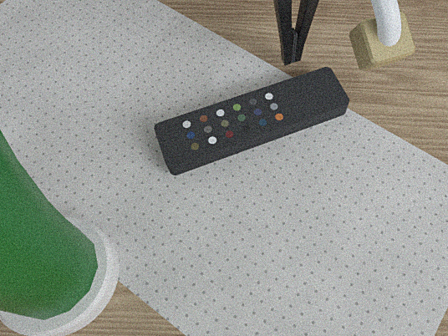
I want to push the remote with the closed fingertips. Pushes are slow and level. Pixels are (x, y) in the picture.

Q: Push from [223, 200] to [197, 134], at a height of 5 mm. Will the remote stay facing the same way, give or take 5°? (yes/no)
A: no
